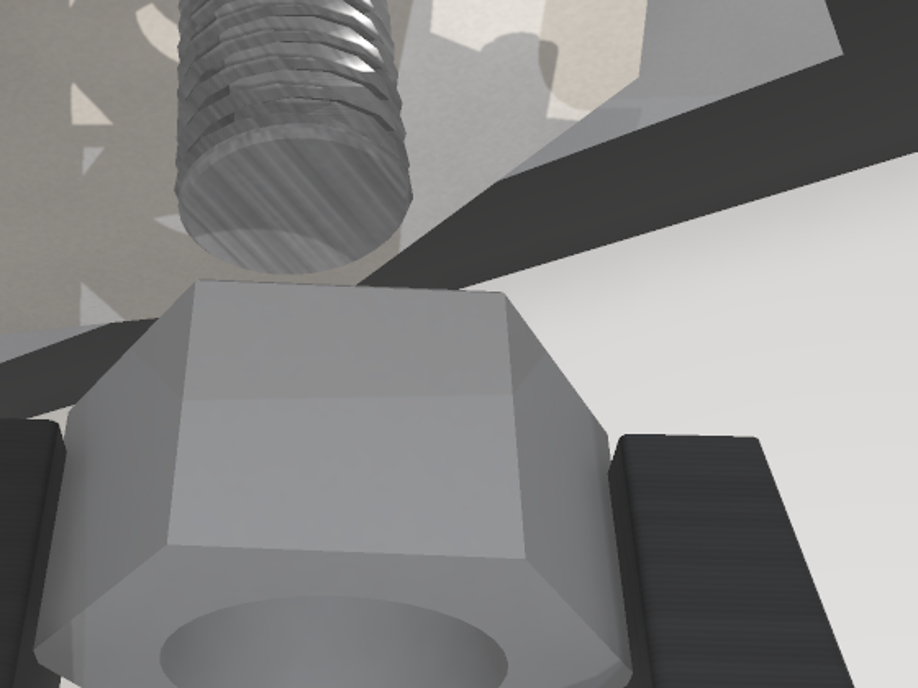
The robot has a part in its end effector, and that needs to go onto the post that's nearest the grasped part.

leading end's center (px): (338, 418)
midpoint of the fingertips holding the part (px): (337, 481)
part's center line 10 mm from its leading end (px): (334, 595)
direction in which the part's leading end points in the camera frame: [0.03, -0.74, 0.68]
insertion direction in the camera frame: [-0.06, -0.74, 0.67]
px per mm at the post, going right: 15.1
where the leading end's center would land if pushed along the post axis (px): (320, 167)
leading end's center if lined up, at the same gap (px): (308, 457)
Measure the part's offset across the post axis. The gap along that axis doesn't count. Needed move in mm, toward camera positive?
-4.2 mm
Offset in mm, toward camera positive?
4.2 mm
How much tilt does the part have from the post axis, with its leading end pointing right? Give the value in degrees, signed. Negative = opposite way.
5
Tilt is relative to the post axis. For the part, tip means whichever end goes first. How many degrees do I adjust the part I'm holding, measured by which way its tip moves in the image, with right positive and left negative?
-5°
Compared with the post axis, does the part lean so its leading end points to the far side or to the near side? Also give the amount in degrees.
0°
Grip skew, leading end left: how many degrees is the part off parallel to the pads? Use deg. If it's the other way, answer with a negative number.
0
